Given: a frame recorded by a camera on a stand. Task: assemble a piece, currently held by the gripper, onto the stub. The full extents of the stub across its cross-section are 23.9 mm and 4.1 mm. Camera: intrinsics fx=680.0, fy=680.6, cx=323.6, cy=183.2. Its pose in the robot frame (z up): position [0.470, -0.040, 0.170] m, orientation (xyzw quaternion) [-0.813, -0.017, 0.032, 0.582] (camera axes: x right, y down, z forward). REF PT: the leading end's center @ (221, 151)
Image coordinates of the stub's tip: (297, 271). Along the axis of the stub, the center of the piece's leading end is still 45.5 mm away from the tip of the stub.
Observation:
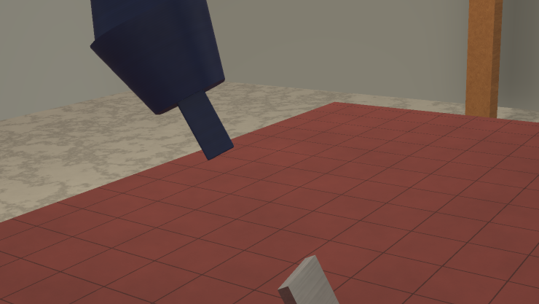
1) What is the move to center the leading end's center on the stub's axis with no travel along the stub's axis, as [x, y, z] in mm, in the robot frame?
[5.7, -5.6, 3.3]

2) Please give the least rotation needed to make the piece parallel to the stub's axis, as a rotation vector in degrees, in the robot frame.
[-1, 2, -1]

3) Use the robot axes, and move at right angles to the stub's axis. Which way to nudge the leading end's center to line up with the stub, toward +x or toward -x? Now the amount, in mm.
+x, 5.7 mm

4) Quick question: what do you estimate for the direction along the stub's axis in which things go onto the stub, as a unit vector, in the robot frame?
[0.41, -0.12, -0.90]

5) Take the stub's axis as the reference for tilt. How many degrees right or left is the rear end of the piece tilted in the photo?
2° left.

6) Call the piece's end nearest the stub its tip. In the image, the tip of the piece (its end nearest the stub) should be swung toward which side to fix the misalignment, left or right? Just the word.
left

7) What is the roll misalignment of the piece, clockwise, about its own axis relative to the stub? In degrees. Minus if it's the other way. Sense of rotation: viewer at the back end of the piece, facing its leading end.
-32

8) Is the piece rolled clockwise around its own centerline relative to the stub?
no

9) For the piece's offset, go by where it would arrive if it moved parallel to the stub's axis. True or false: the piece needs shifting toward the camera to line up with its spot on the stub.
True

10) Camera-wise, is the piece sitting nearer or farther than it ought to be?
farther

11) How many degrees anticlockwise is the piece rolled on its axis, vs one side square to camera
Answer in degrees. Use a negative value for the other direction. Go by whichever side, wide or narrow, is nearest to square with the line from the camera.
-1

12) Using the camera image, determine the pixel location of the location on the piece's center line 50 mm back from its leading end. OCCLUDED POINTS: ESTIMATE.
(144, 10)

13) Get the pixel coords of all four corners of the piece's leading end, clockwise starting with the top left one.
(209, 155), (232, 142), (234, 146), (208, 161)

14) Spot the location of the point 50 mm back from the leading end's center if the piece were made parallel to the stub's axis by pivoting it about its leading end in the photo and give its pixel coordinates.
(149, 8)

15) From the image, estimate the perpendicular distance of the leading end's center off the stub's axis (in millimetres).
8.7 mm
